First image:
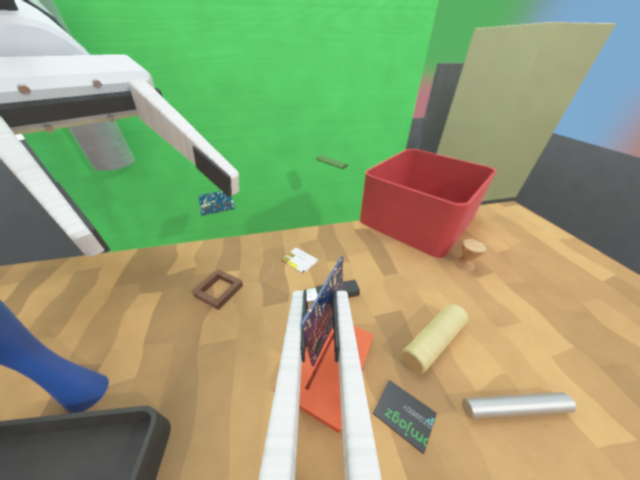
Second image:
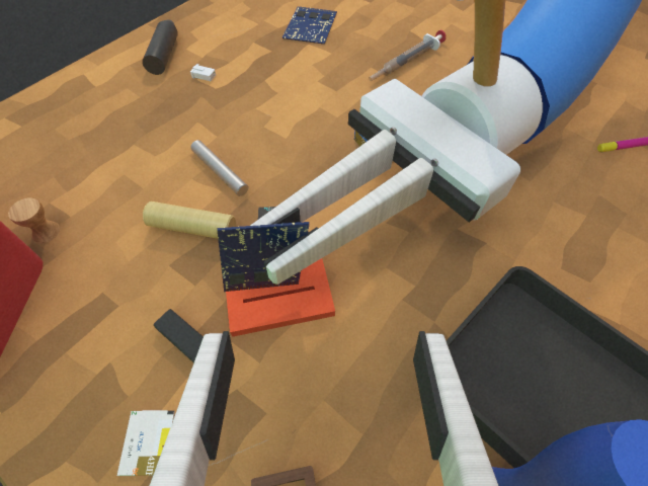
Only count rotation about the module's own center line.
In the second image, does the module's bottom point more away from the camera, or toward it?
Away
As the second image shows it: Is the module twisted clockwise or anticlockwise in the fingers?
Clockwise
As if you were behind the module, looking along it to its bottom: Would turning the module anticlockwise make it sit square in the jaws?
Yes
